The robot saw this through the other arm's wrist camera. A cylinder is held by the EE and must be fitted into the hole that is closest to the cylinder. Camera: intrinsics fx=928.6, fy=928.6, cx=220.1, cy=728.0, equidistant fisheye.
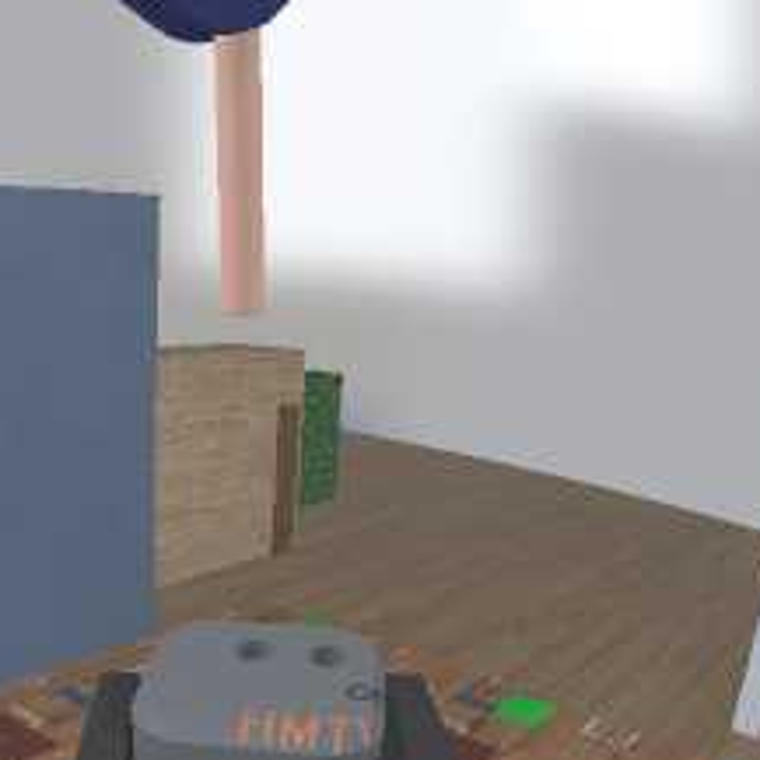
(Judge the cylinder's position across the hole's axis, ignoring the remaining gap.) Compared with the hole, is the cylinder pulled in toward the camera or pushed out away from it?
Pushed out

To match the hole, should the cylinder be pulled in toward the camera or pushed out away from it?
Pulled in

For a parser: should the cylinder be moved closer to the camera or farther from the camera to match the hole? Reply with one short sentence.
It should be moved closer to the camera.

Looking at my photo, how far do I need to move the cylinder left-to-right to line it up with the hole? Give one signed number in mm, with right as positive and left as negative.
+2.0 mm

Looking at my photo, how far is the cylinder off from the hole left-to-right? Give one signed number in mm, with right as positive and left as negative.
-2.0 mm

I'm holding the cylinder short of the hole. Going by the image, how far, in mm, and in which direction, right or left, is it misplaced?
2.0 mm, left
